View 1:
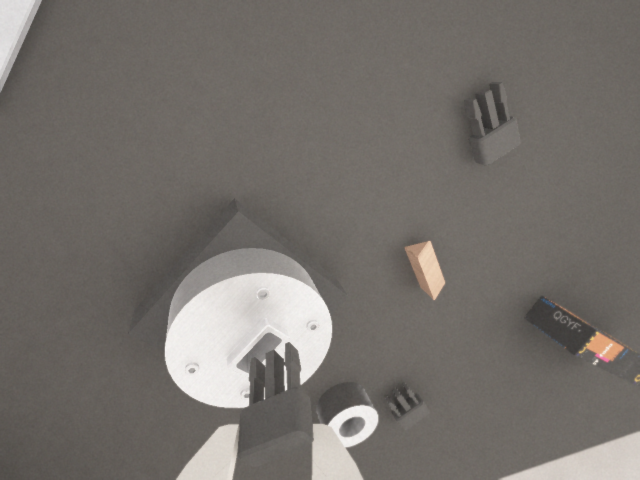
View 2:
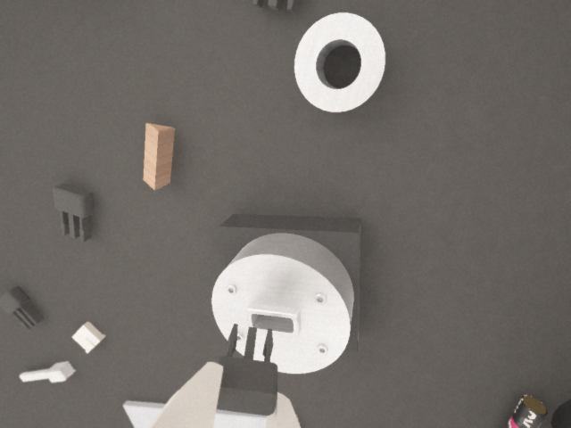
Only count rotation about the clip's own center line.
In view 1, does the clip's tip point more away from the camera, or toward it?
Away
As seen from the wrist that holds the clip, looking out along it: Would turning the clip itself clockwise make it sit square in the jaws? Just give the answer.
Yes
